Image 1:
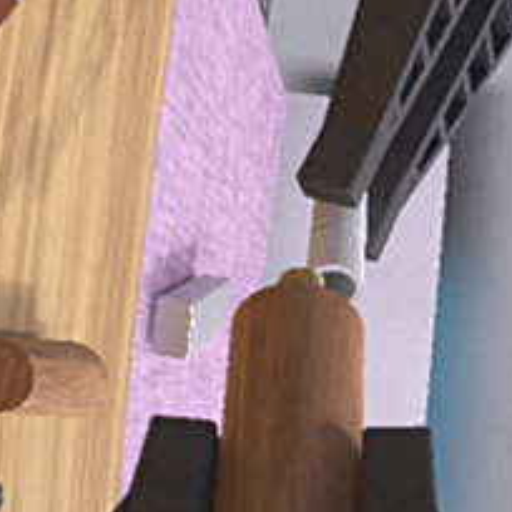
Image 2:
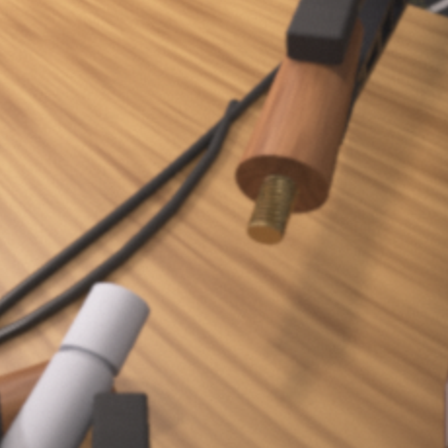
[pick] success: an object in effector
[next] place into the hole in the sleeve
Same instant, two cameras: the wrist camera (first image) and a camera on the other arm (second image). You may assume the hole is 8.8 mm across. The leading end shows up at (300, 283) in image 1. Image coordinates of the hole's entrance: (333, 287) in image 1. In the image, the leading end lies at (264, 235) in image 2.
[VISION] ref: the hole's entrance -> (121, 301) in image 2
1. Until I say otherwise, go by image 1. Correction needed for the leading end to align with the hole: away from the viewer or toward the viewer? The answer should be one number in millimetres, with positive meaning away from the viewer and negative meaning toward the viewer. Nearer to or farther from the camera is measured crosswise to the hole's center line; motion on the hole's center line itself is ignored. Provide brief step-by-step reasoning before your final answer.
Image 1: leading end at (300, 283), hole at (333, 287)
Image 2: leading end at (264, 235), hole at (121, 301)
Let g be the gap along the axis, d the offset away from image 1's camera, and s the offset to the right in image 1
s ≈ -5.9 mm
In image 1 it looks -0.2 mm out along the axis: 0.61 g + 0.79 d + 0.02 s = -0.2
In image 2 it looks 23.7 mm out along the axis: 0.9 g - 0.2 d + 0.38 s = 23.7
Solving: g = 24.6 mm, d = -19.1 mm
Final answer: 19.1
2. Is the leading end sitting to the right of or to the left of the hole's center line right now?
Left
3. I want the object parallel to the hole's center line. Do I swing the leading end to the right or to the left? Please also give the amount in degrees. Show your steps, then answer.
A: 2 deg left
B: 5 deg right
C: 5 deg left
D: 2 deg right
Leading end at (300, 283)
30 mm back along its center line: (293, 404)
If it were straight, that would be at (286, 404)
The difference has a component of 7.4 px to the right
At about 7.2 px/mm, that's 7.4 / 7.2 = 1.0 mm
Its tail end leans asin(1.0 / 30) = 2° that way, so its leading end points to the left
Final answer: D
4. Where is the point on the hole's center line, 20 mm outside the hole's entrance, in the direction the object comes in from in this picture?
(329, 352)
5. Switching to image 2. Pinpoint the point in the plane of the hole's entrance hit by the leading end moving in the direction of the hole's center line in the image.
(224, 336)
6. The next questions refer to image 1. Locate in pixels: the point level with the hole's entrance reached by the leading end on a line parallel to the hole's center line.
(309, 207)
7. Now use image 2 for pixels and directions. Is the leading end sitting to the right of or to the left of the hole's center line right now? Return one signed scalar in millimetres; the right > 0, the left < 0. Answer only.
19.9
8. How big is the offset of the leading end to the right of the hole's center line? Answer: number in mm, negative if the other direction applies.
19.9
